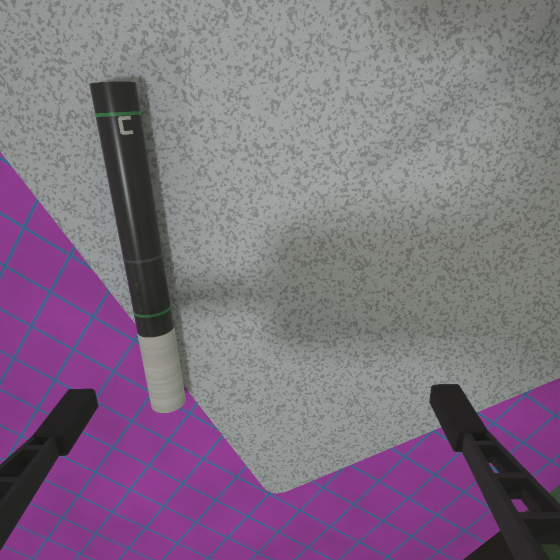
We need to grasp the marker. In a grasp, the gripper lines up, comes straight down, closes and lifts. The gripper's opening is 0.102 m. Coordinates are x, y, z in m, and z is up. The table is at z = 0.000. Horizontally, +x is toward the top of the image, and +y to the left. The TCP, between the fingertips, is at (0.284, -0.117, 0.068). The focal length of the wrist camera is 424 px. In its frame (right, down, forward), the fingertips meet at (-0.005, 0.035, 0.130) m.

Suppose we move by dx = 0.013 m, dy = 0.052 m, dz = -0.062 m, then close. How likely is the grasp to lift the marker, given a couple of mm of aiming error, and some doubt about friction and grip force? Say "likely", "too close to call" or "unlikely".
likely
